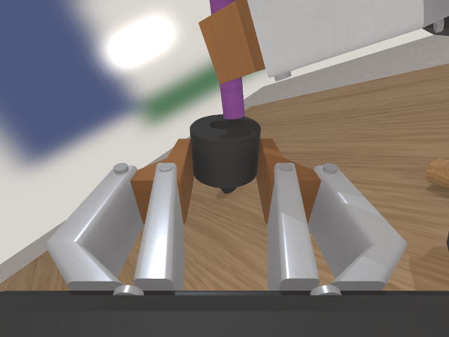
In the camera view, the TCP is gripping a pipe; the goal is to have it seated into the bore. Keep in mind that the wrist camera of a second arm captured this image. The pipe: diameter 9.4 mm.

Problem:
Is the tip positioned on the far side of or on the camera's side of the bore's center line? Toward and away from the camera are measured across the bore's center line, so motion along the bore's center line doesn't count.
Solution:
Far side
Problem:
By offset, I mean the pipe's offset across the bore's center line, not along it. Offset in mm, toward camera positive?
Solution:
-3.3 mm
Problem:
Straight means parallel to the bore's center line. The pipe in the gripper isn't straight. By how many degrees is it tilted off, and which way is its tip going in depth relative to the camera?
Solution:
3°, tip toward the camera
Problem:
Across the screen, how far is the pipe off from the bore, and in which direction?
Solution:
5.4 mm to the right
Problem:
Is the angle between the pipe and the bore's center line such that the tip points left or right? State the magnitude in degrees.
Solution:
7 degrees right
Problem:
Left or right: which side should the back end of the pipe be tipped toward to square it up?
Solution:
Right
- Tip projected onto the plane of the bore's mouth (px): (234, 121)
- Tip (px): (234, 116)
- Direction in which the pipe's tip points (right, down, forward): [0.12, 0.87, 0.47]
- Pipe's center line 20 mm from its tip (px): (229, 67)
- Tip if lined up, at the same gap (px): (221, 118)
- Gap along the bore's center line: 2.7 mm
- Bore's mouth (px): (221, 124)
